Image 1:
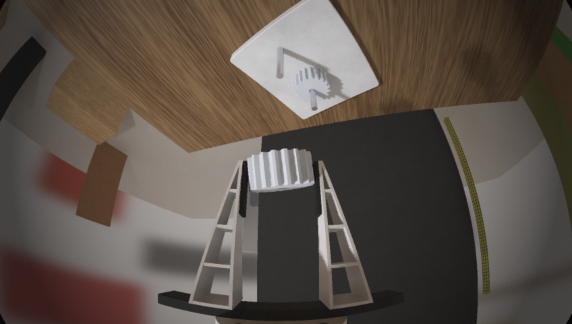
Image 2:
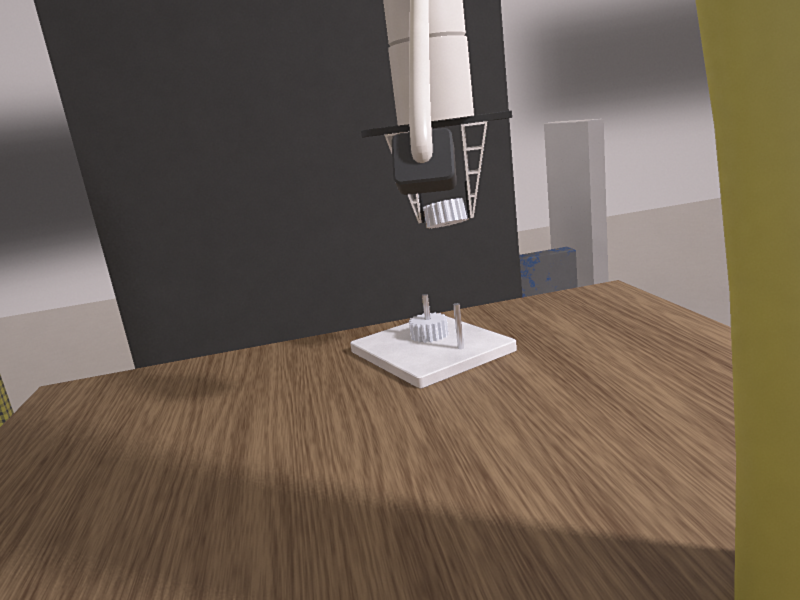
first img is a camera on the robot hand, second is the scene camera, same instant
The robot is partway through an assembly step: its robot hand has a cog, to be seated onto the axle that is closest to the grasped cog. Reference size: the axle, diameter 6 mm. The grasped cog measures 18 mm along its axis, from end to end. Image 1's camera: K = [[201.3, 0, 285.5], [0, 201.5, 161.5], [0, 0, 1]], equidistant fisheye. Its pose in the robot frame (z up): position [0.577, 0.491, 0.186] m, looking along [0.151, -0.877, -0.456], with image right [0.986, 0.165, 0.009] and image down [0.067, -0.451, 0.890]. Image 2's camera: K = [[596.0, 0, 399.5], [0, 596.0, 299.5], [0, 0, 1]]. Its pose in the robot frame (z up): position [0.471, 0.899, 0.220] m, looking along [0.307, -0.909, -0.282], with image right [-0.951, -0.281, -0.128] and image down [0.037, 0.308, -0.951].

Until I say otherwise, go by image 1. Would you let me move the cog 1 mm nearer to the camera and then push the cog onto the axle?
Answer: Not yet. Swing the cog's tail end 7° to the left and 15° nearer to the camera, pivoting on its leading end. Then make that move, and slide it straight on.
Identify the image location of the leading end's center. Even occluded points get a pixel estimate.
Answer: (278, 158)
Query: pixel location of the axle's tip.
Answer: (279, 76)
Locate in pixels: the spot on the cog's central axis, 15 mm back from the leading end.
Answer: (281, 183)
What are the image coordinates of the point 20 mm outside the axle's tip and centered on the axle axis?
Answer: (279, 92)
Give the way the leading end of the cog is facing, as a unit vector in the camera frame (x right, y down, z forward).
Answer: [-0.12, -0.97, 0.21]
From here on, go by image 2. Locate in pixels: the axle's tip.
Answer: (456, 304)
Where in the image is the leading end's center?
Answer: (447, 223)
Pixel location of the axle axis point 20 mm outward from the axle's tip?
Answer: (454, 283)
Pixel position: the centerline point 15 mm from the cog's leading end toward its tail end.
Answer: (444, 207)
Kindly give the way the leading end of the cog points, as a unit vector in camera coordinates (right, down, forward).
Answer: [0.20, 0.98, 0.01]
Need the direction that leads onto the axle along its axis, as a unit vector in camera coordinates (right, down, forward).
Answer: [0.13, 0.95, 0.28]
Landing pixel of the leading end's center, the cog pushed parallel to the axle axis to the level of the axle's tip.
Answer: (456, 304)
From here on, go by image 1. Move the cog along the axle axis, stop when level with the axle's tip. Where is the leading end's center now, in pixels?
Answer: (279, 76)
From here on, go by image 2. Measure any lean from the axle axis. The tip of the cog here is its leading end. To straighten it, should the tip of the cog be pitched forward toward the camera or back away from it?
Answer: The tip should be pitched back away from the camera.
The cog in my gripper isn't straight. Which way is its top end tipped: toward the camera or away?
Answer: Away from the camera.
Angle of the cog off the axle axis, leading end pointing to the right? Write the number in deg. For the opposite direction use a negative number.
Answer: 5
